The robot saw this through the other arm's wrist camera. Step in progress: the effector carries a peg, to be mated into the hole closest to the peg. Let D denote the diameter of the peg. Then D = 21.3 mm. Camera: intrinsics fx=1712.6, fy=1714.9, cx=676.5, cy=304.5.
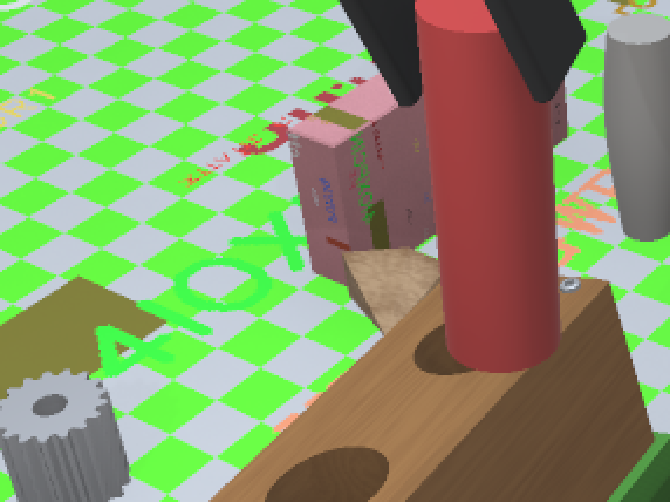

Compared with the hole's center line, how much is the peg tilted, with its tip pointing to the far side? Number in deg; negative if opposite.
9
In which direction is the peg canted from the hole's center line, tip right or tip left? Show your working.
Tip at (503, 337)
50 mm back along its center line: (487, 101)
If it were straight, that would be at (423, 94)
The difference has a component of 57.5 px right
At about 5.9 px/mm, that's 57.5 / 5.9 = 9.7 mm
Its tail end leans asin(9.7 / 50) = 11° that way, so its tip points left
So: Left
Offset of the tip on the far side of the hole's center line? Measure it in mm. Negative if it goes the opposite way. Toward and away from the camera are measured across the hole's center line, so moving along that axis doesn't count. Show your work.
Tip at (503, 337), hole at (469, 341)
Gap along the axis ≈ 5.1 mm
Pushed straight in, it lands at (511, 360)
Its miss has a component of 30.7 px to the near side
Scale that way ≈ 2.56 px/mm
Offset = 30.7 / 2.56 = 12.0 mm
So: -12.0
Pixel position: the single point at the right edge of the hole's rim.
(525, 323)
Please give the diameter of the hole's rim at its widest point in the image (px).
117 px
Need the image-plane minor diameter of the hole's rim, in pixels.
55 px
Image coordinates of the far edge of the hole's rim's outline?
(461, 316)
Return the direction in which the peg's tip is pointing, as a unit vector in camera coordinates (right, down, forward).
[-0.01, 0.81, 0.59]
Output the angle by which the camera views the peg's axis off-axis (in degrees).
53°
